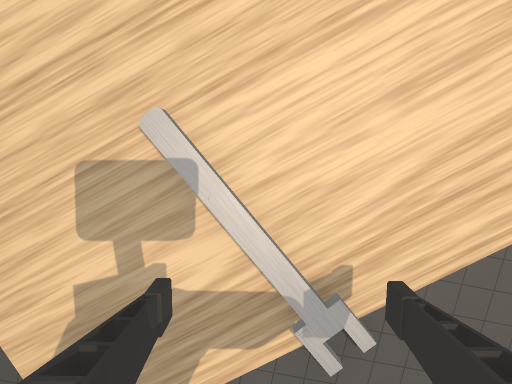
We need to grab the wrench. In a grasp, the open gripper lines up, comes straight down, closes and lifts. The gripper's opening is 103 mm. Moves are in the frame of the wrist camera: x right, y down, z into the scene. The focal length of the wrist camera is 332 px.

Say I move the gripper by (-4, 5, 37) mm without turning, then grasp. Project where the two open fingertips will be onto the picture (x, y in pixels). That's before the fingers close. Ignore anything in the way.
(181, 286) and (354, 288)

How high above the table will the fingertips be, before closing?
6 mm

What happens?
It's held firmly, and lifts cleanly.
